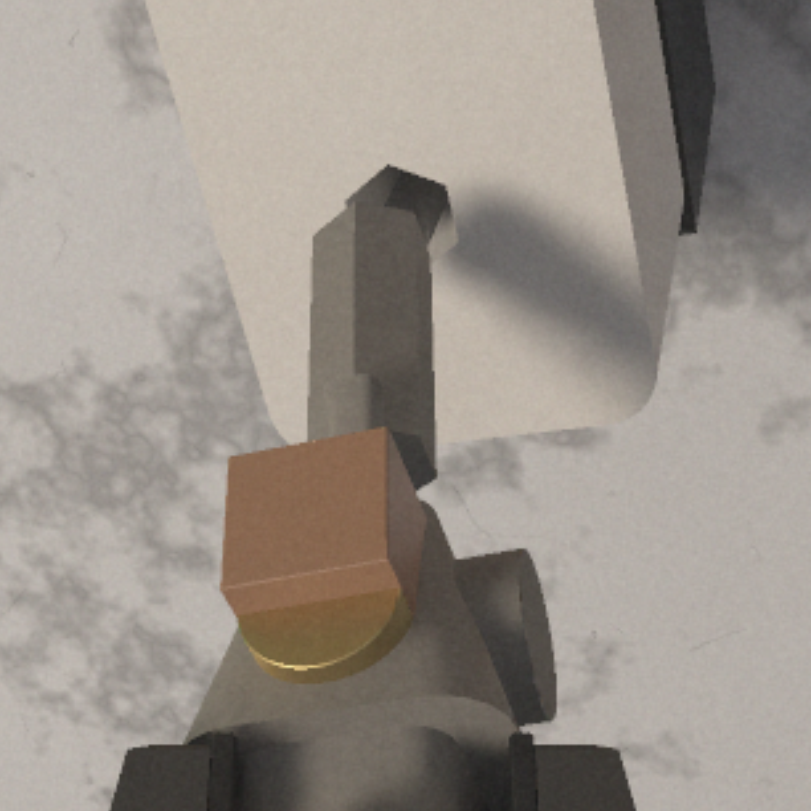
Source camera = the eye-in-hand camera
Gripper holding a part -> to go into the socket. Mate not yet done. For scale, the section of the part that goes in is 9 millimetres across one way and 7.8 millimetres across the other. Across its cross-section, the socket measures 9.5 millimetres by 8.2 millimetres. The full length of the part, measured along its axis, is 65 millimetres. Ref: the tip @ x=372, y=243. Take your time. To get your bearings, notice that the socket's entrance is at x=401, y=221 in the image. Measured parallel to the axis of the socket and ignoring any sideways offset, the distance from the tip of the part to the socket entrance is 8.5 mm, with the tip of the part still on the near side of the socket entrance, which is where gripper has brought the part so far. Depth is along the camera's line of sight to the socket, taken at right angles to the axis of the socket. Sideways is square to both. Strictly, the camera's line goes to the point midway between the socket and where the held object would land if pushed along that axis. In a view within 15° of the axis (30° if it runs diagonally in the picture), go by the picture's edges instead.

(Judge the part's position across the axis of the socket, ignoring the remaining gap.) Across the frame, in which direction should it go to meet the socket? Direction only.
right
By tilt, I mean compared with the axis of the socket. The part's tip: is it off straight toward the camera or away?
Toward, by 14°.
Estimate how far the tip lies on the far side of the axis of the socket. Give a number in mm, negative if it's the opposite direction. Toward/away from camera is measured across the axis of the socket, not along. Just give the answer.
-1
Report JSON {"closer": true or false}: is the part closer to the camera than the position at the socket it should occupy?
{"closer": true}
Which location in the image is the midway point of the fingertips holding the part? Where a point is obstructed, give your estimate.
x=372, y=801
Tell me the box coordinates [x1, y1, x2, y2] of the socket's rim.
[346, 166, 457, 274]
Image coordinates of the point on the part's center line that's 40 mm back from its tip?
x=372, y=699
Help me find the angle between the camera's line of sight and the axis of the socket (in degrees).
25°
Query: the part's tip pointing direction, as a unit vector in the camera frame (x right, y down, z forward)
[0.00, -0.81, 0.59]
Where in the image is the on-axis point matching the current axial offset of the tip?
x=380, y=267
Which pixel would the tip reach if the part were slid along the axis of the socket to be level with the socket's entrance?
x=393, y=198
